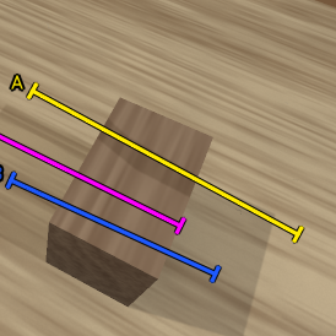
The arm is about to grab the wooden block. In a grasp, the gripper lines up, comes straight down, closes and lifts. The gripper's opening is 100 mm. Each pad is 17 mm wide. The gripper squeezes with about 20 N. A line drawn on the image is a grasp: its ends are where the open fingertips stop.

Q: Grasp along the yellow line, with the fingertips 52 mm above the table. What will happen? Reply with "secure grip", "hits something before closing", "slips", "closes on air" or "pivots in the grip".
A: closes on air
